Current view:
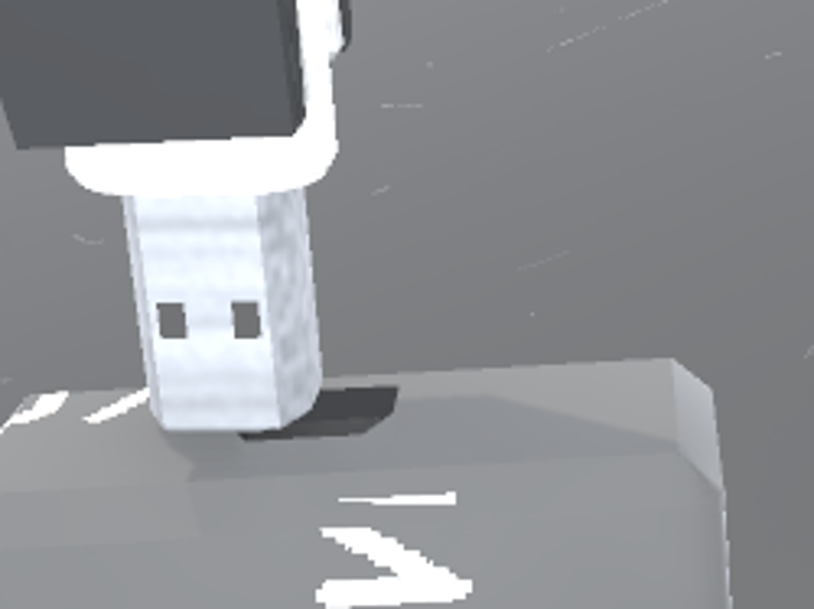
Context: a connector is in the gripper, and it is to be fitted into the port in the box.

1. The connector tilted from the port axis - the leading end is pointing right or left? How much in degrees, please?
2° left
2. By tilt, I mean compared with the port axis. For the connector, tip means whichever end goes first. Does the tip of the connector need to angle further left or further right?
Further right
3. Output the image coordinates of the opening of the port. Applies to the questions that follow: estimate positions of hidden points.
[312, 413]
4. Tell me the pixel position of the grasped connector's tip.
[234, 408]
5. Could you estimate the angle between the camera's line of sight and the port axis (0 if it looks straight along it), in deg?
72
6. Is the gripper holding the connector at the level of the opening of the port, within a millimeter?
Yes
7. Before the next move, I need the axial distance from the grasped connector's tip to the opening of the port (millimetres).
0.5
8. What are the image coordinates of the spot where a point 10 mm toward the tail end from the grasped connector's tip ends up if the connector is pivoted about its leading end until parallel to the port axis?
[202, 212]
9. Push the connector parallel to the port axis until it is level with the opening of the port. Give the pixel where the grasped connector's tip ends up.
[235, 418]
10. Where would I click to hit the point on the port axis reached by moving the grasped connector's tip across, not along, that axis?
[310, 403]
